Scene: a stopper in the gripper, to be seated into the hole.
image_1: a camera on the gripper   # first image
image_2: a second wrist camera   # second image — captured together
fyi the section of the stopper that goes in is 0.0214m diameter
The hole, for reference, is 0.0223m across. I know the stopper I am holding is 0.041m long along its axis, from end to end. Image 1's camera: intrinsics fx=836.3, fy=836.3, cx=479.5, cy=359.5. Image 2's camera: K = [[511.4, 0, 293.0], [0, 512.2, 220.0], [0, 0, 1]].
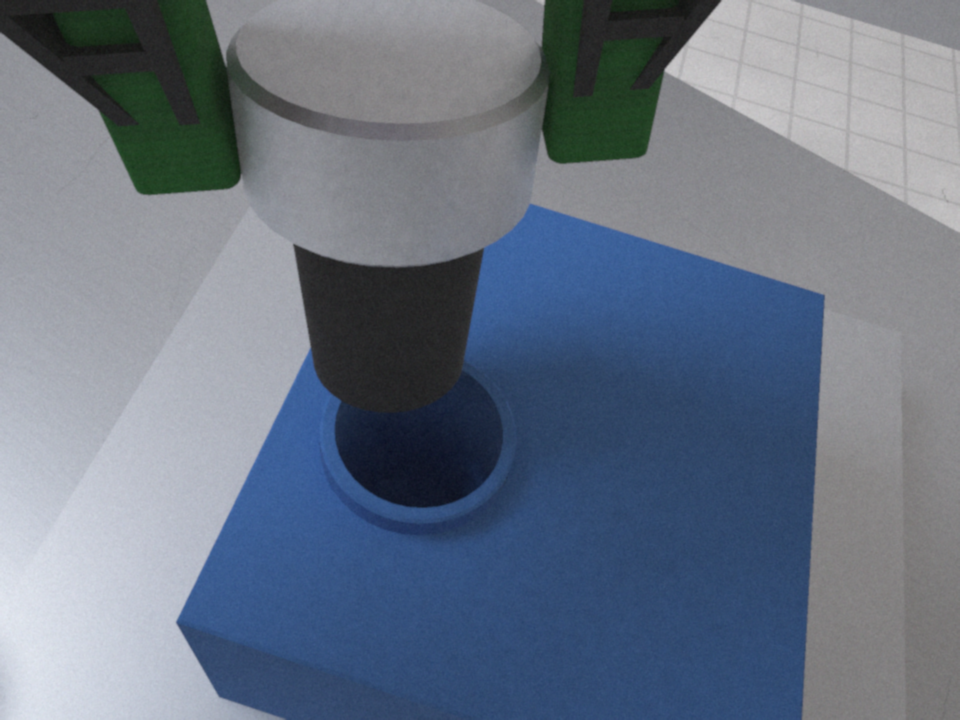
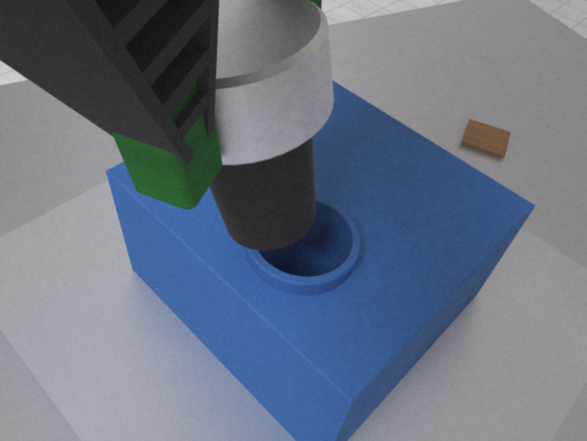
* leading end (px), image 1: (389, 356)
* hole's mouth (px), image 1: (420, 428)
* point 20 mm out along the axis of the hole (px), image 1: (434, 345)
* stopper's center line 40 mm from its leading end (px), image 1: (391, 57)
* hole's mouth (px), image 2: (303, 235)
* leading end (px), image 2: (270, 215)
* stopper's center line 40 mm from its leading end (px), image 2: (230, 36)
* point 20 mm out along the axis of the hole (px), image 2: (313, 170)
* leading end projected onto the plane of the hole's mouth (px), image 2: (268, 237)
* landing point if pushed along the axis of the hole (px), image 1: (386, 386)
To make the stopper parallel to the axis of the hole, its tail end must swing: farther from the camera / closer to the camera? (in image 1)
closer
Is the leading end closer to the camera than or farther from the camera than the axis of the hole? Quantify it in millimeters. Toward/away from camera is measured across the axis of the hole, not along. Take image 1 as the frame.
farther, 5.9 mm
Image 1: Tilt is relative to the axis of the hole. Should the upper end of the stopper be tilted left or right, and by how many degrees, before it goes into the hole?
Right, 4 degrees
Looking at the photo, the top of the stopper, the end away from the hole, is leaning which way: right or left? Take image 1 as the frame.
left
